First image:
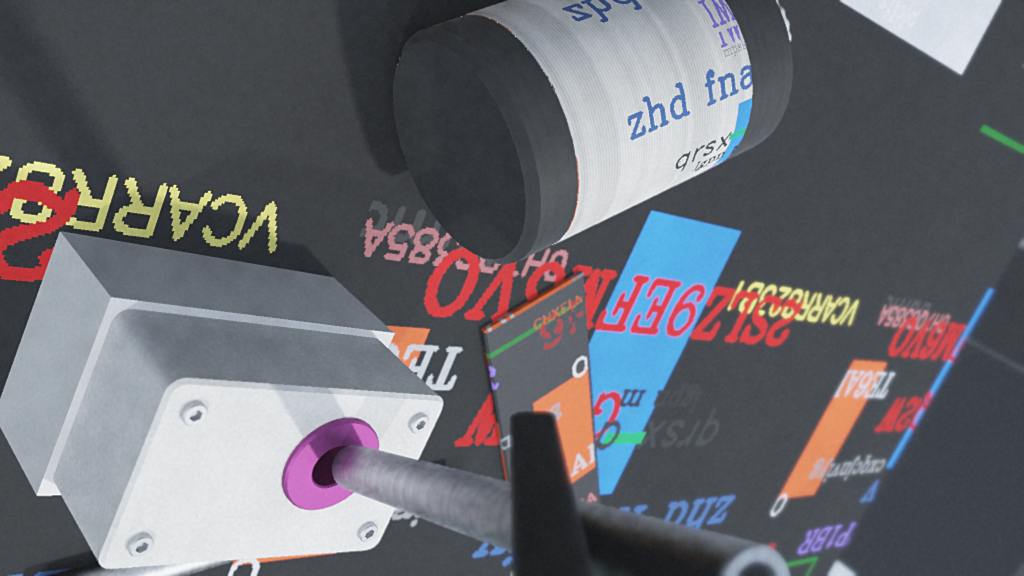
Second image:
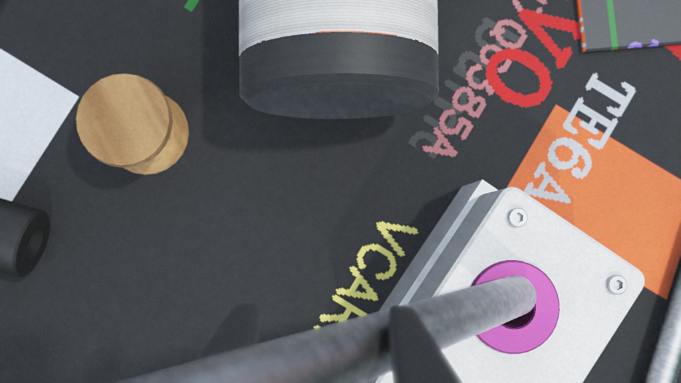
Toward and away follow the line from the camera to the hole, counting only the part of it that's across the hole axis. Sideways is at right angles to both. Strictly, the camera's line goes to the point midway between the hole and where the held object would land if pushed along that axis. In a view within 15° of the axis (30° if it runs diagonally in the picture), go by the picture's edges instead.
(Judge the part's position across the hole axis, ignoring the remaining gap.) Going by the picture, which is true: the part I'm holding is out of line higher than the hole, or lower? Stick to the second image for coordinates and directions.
higher
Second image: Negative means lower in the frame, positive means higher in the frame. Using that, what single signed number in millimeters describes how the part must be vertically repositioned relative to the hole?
-2.5 mm
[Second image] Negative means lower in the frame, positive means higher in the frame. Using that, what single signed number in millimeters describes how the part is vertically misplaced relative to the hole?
+2.5 mm
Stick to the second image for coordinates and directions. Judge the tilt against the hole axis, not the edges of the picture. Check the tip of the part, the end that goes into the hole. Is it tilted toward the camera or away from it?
Away from it
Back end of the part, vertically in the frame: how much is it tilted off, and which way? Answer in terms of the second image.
13.3°, down
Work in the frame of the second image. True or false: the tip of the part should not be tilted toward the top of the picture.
True
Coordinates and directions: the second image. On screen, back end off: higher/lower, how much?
Lower, 13.3°
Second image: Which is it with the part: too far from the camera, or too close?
Too close to the camera, 1.0 mm.
